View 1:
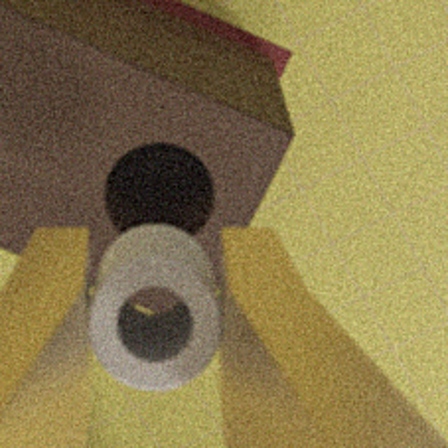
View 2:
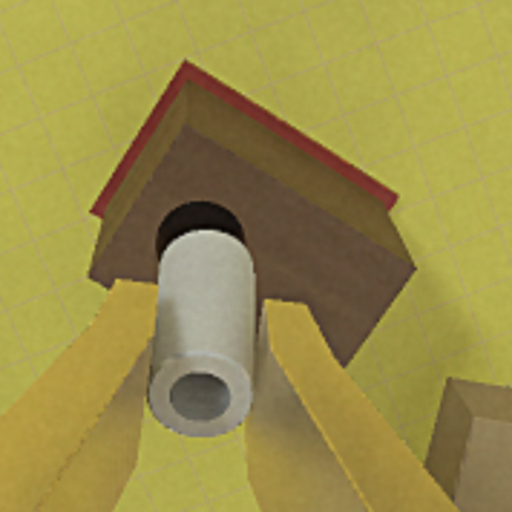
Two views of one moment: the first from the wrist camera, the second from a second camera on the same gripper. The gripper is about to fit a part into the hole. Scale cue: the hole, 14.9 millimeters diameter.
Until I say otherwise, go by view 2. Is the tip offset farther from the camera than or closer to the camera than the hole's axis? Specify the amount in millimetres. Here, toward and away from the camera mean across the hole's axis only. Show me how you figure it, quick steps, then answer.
View 2: tip at (206, 271), hole at (200, 244)
View 1: tip at (155, 281), hole at (159, 195)
Let g be the gap along the axis, d the offset away from view 2's camera, and s the offset to the right in view 2
s ≈ 0.9 mm
In view 2 it looks 4.0 mm out along the axis: 0.29 g + 0.96 d - 0.01 s = 4.0
In view 1 it looks 10.3 mm out along the axis: 0.31 g - 0.94 d + 0.13 s = 10.3
Solving: g = 23.8 mm, d = -3.0 mm
So: 3.0 mm closer
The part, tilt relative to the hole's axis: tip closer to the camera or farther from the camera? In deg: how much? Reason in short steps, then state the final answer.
If it were straight, the part would be seen about 18° from end-on
It's seen about 31° from end-on
Its rear end leans 31 - 18 = 13° farther from the camera, so its tip points closer to the camera
So: 13° closer
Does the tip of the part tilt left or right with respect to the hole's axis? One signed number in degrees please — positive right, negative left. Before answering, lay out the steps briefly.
Tip at (206, 271)
30 mm back along its center line: (200, 394)
If it were straight, that would be at (207, 347)
The difference has a component of 7.1 px left
At about 7.99 px/mm, that's 7.1 / 7.99 = 0.9 mm
Its rear end leans asin(0.9 / 30) = 2° that way, so its tip points right
So: +2
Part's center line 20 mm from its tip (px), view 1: (154, 307)
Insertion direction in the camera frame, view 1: [0.01, -0.35, 0.94]
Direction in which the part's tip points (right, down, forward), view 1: [0.02, -0.13, 0.99]
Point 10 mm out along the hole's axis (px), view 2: (200, 262)
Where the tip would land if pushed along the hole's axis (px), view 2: (206, 226)
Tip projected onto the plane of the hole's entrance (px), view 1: (155, 218)
